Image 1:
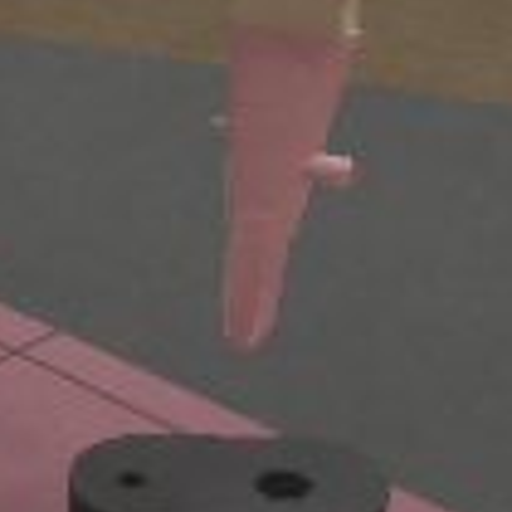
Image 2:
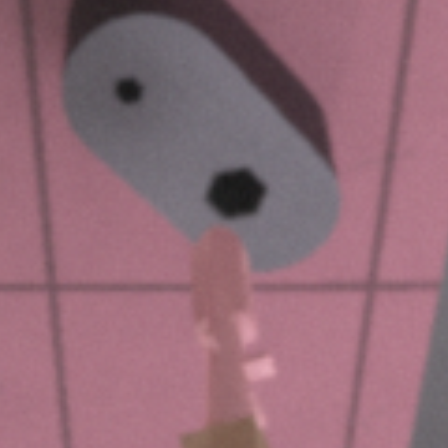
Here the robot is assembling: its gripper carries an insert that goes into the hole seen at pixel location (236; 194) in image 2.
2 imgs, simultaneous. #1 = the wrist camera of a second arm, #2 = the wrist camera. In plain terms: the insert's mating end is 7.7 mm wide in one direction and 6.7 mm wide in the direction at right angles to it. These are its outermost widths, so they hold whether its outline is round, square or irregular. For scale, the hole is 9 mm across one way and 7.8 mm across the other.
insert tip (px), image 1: (242, 342)
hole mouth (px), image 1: (282, 483)
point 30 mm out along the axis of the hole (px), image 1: (313, 287)
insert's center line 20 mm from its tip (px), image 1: (265, 195)
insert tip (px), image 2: (217, 236)
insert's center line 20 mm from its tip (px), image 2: (226, 341)
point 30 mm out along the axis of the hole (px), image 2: (247, 327)
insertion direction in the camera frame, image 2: [-0.05, -0.73, 0.68]
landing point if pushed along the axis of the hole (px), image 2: (211, 148)
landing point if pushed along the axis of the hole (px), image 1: (226, 473)
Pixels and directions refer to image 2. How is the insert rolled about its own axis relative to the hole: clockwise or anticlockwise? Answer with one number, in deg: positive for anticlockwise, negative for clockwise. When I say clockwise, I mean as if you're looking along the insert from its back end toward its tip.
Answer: -22.2
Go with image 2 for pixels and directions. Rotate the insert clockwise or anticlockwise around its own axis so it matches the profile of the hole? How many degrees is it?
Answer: 22.2° anticlockwise
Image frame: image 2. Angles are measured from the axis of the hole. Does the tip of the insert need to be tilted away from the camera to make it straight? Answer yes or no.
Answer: yes
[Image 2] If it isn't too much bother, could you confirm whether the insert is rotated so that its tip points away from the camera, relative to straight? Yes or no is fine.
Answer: No
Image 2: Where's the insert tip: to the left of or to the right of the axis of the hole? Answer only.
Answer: left
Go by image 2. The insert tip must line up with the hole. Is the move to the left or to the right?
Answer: right
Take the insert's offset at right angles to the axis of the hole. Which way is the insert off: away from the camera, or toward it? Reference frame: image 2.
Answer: toward
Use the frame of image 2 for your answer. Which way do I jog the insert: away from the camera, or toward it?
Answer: away
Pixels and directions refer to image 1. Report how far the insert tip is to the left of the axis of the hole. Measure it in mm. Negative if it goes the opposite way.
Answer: 8.4
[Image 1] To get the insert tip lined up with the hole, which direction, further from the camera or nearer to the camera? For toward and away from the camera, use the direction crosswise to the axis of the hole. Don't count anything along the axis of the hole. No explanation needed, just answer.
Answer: nearer
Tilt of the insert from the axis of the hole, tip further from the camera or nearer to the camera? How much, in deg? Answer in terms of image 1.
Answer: 0.3° further
